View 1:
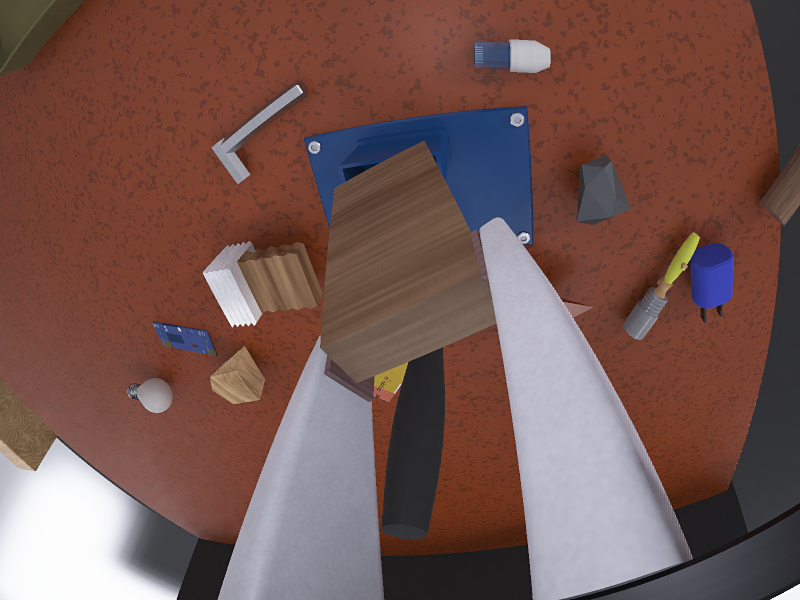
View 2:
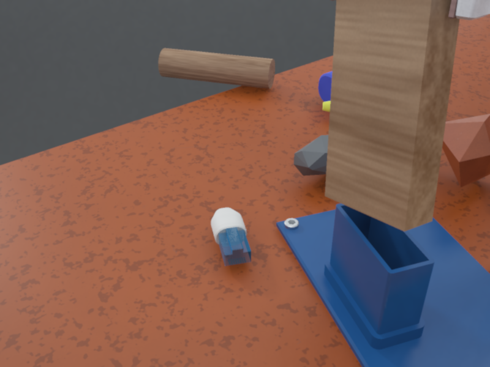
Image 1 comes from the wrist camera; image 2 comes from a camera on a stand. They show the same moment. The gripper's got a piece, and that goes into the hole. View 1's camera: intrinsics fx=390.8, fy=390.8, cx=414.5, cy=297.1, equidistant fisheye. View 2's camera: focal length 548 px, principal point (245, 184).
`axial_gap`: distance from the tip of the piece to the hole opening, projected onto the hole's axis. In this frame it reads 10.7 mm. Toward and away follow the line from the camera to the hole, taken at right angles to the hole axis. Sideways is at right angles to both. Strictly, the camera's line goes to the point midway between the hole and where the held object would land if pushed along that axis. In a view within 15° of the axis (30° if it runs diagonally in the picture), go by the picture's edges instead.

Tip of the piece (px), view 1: (387, 179)
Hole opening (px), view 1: (391, 178)
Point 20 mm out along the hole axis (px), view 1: (381, 197)
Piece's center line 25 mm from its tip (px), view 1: (393, 209)
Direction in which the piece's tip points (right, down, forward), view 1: [-0.13, -0.64, 0.76]
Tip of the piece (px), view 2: (375, 208)
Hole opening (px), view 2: (382, 231)
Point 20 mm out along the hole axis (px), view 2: (389, 185)
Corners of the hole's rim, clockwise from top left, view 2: (340, 206), (374, 198), (429, 260), (391, 269)
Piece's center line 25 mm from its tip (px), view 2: (382, 138)
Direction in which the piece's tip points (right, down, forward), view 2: [0.00, 0.94, 0.35]
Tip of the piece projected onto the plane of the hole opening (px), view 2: (371, 231)
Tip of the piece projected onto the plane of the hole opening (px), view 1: (392, 170)

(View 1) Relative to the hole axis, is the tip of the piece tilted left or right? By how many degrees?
14 degrees left

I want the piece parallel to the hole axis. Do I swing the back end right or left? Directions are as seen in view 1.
Left

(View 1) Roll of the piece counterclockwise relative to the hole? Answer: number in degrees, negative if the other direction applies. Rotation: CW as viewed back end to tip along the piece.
17

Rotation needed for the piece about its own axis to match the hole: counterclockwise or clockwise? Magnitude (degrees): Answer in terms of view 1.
17 degrees clockwise

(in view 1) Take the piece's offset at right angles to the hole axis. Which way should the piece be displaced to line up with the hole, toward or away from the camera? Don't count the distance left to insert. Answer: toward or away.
away

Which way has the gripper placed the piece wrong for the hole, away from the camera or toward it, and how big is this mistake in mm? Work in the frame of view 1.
Toward the camera, 3.5 mm.

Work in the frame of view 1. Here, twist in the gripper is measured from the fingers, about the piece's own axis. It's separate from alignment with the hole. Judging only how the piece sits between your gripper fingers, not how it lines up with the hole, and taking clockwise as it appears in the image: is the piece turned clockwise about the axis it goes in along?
Yes

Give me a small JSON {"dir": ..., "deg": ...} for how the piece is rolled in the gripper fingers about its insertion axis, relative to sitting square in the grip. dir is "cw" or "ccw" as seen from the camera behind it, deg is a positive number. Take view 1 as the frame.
{"dir": "cw", "deg": 13}

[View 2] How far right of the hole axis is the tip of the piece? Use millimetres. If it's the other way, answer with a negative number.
-3.5

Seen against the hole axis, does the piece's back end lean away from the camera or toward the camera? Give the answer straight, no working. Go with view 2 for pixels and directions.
Away
